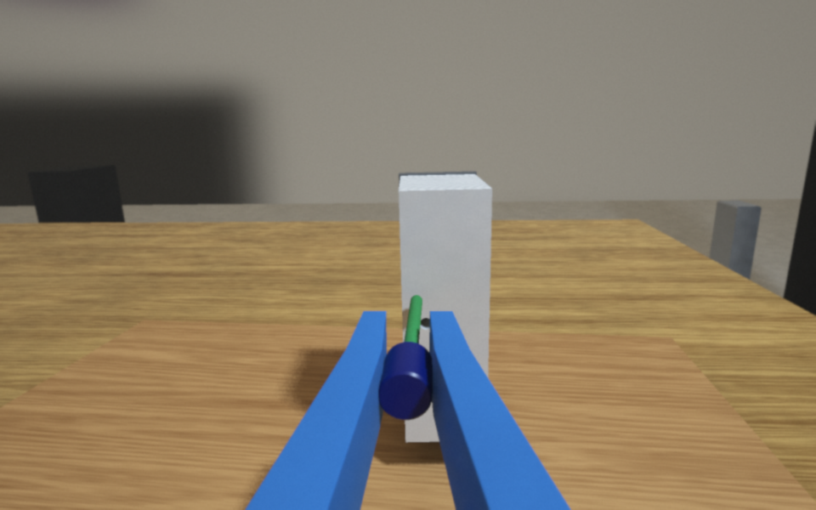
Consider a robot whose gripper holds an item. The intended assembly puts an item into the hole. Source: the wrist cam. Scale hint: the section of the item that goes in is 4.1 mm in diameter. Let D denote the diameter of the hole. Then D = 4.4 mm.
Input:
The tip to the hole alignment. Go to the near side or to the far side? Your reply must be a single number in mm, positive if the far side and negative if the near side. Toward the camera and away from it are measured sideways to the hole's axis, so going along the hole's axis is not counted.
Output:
10

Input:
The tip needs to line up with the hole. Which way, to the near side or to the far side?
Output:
far side

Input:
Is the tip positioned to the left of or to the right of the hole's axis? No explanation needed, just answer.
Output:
left

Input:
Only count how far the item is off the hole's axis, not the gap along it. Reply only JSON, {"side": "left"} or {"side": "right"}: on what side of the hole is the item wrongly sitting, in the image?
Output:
{"side": "left"}

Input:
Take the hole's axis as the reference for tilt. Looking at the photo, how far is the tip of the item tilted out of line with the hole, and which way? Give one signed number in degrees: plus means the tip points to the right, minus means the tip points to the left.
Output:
3.4°

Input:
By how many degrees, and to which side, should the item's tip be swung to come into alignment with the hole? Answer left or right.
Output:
3.4 degrees, left
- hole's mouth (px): (426, 323)
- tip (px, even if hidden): (416, 300)
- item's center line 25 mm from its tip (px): (412, 330)
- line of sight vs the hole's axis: 23.1°
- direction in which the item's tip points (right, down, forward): [0.06, -0.26, 0.96]
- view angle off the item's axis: 20.4°
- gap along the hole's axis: 3 mm
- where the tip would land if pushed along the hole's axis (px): (416, 297)
